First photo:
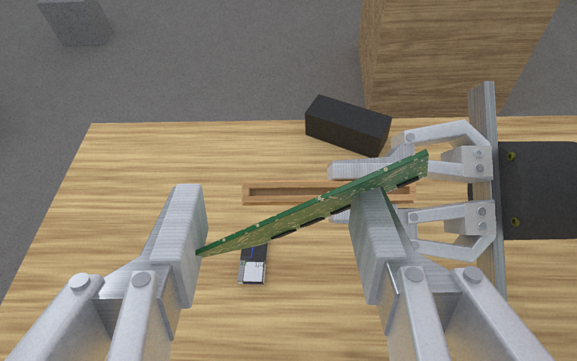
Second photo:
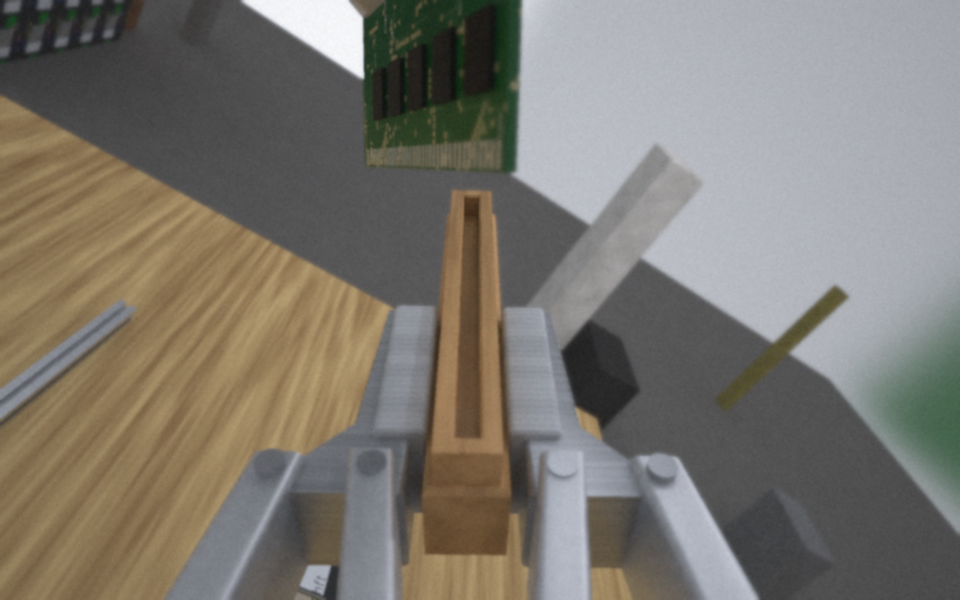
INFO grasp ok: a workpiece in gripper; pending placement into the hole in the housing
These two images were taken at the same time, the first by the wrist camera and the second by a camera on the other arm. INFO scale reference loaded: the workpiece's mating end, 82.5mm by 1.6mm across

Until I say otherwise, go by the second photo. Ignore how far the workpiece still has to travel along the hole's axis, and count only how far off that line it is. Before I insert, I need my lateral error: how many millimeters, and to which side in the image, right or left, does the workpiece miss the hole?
10.4 mm, left

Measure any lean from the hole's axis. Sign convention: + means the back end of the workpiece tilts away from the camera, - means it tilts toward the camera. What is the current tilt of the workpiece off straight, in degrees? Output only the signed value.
+22

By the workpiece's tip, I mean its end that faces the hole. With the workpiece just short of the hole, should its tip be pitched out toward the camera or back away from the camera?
Back away from the camera

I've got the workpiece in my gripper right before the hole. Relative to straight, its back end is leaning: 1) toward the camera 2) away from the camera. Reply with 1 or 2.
2

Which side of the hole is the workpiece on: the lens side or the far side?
the far side

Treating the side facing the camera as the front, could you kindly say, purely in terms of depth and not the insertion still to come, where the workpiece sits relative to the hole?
Behind it
